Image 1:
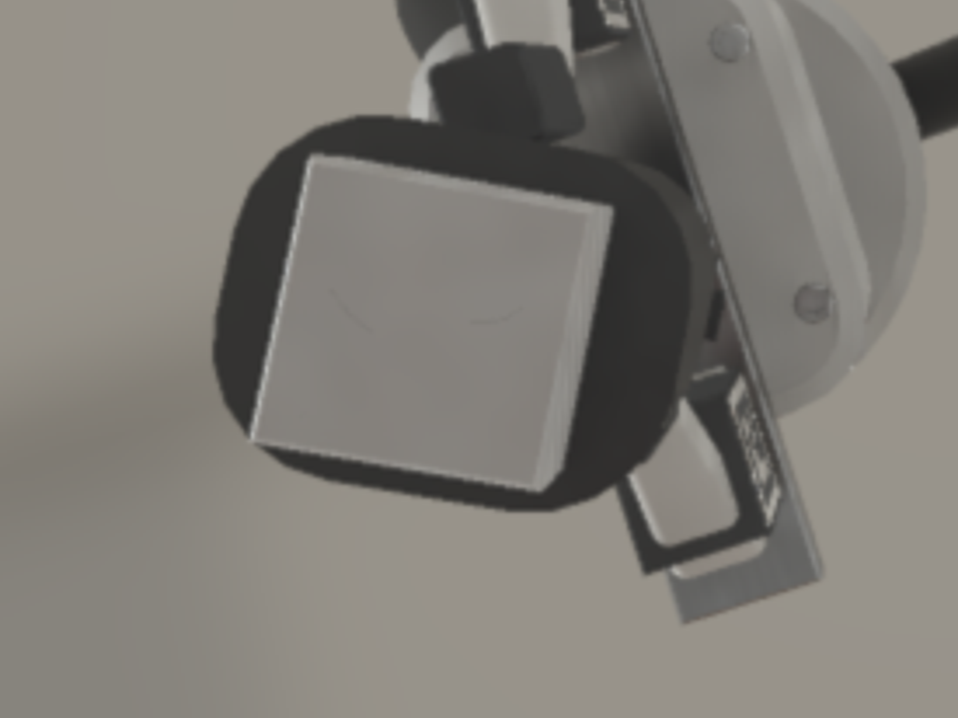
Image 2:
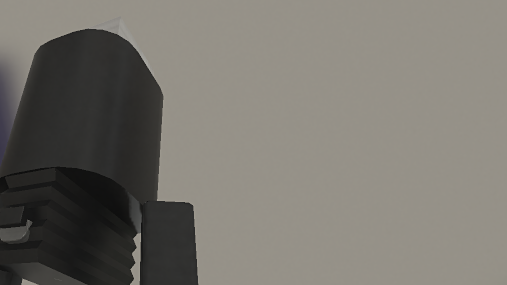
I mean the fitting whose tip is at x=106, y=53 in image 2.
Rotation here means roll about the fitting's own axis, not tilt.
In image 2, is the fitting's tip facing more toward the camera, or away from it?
away
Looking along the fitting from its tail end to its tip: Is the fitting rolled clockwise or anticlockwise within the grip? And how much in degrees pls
anticlockwise, 29°
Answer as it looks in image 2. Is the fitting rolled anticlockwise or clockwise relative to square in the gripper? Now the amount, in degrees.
anticlockwise, 29°
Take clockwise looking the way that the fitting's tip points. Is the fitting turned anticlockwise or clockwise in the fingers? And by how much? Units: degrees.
anticlockwise, 29°
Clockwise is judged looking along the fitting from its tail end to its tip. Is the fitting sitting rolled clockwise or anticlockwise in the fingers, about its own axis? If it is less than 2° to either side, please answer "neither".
anticlockwise
